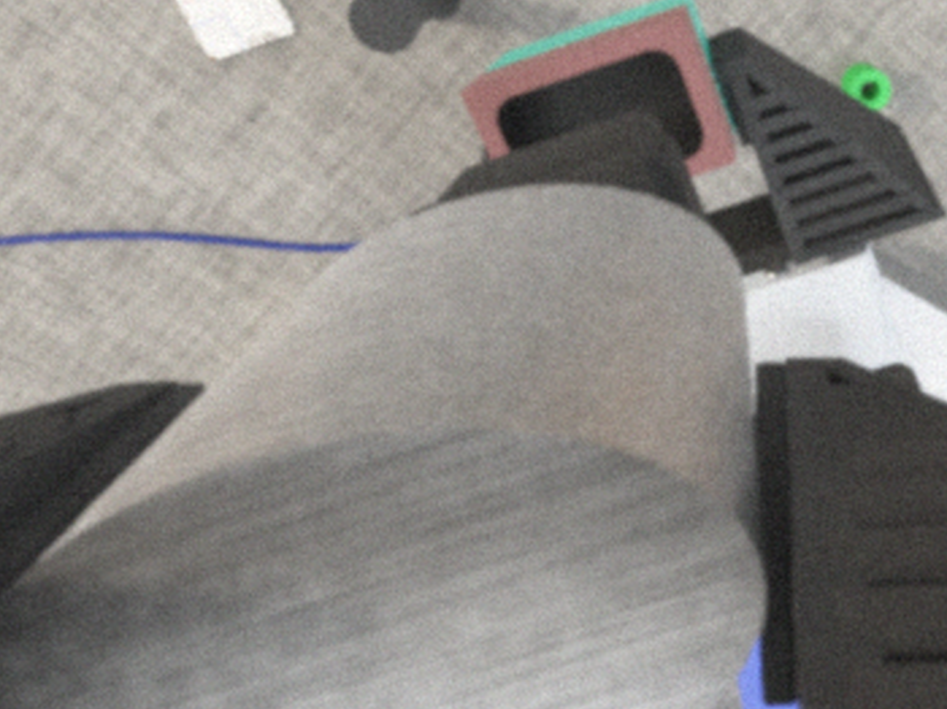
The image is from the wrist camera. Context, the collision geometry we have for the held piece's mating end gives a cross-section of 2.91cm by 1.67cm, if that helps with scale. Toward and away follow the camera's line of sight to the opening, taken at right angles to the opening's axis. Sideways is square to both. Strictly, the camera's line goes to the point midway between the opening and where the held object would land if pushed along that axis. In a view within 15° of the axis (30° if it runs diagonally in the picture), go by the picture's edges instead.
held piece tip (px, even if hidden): (576, 189)
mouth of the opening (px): (601, 128)
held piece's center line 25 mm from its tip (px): (541, 270)
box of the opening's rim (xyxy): [487, 42, 711, 209]
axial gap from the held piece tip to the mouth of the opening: 28 mm
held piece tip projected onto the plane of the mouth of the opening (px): (602, 131)
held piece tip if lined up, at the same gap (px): (575, 186)
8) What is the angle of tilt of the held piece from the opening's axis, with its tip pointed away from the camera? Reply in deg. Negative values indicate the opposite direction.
+0.1
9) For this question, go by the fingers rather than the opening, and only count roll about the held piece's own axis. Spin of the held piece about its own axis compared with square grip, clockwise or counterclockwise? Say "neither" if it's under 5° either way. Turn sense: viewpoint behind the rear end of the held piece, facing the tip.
counterclockwise
